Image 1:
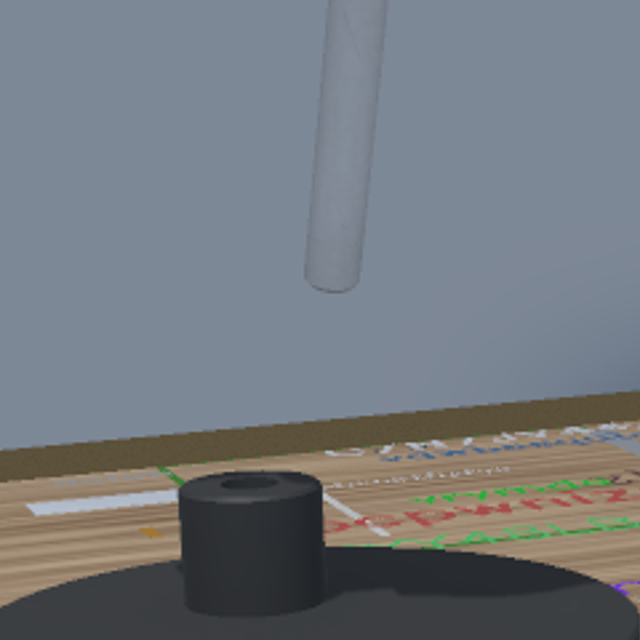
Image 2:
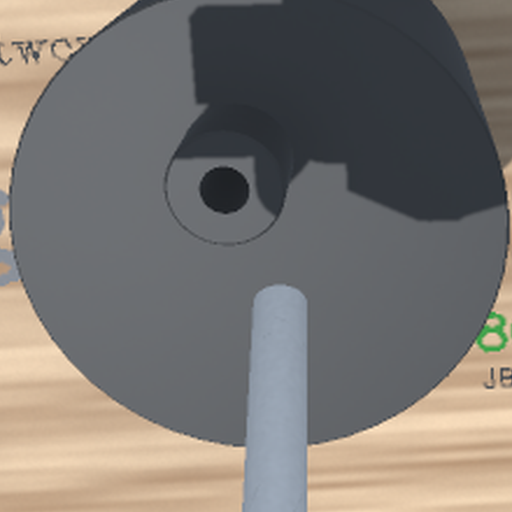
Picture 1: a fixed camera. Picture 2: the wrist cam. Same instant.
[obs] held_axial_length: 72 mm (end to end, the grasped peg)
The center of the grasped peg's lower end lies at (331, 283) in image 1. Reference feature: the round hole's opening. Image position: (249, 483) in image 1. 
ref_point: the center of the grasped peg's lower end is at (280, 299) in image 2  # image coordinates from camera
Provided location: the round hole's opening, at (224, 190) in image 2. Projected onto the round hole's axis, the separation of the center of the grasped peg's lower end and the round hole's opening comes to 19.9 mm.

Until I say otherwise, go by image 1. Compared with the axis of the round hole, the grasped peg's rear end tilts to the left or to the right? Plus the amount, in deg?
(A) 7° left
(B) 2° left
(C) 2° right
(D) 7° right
D
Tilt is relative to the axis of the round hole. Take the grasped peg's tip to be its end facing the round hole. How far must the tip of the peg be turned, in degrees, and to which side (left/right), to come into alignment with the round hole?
7 degrees, right
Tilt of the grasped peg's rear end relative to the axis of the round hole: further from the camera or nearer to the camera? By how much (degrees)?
19° nearer
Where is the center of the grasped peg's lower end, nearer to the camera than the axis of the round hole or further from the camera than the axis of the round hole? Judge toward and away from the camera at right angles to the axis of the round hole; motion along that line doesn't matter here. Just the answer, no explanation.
nearer
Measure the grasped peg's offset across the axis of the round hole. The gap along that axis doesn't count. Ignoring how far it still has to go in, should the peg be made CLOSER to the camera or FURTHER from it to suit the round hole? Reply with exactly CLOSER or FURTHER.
FURTHER
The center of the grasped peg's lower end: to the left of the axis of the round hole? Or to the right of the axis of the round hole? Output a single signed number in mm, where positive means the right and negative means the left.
9.1
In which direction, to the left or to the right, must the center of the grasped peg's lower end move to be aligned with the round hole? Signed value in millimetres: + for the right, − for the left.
-9.1
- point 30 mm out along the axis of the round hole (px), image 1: (232, 178)
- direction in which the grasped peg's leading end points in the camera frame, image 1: [-0.11, 0.80, 0.59]
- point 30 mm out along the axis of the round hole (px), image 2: (178, 301)
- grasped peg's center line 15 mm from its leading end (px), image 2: (277, 417)
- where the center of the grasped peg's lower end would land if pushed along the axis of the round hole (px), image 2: (295, 226)
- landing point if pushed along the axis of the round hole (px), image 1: (340, 485)
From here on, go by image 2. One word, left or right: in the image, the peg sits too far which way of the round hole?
right
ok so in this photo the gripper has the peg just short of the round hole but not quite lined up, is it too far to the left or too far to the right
too far to the right
